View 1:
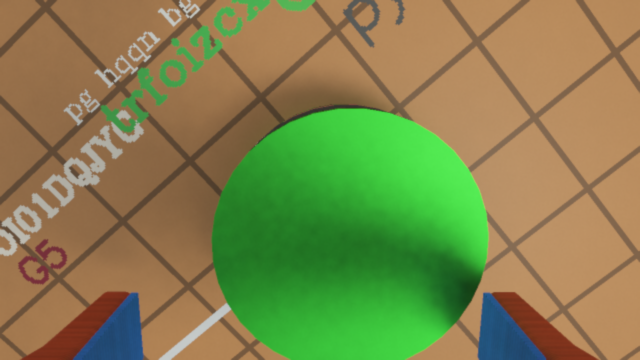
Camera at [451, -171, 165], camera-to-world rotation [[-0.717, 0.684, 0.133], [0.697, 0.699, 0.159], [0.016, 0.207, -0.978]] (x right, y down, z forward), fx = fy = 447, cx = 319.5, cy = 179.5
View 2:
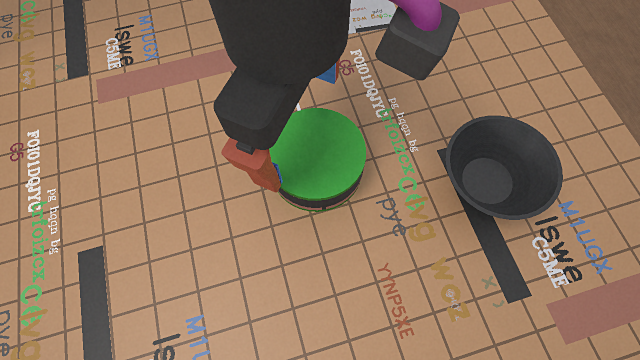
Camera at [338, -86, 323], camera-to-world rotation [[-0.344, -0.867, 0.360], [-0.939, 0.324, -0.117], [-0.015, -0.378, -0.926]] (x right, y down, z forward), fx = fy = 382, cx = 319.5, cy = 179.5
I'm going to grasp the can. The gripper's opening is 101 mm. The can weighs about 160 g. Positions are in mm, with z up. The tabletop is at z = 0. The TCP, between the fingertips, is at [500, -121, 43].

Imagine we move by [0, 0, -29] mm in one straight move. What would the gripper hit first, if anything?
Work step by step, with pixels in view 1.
Path of the gripper's tip: [311, 325] to [311, 282]
Height above the table: 43 mm to 14 mm
After 9 mm, a finger hits the can at [477, 280].
Answer: The can

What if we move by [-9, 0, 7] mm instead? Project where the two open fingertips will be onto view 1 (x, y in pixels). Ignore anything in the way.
[152, 318] and [511, 318]

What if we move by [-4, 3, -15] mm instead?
[173, 298] and [478, 298]

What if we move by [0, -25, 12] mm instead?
[52, 287] and [436, 287]

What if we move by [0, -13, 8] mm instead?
[96, 310] and [460, 310]

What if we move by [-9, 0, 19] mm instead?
[136, 342] and [533, 341]
